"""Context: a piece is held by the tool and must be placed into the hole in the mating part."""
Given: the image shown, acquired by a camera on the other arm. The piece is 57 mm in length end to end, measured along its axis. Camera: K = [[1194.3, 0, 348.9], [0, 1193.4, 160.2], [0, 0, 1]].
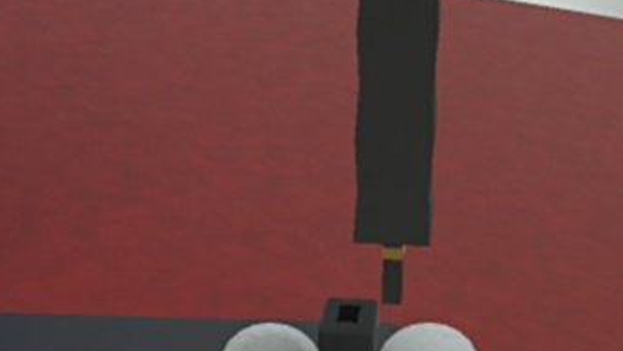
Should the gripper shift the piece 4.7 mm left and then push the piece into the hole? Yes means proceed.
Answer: No. Tilt the piece's tail end 5 degrees towards the camera, pivoting on its leading end. Then make that move, and push it straight in.
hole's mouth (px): (348, 313)
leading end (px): (392, 297)
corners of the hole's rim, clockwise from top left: (340, 303), (361, 304), (358, 322), (336, 321)
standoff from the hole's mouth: 2.2 mm
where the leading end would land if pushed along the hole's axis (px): (392, 315)
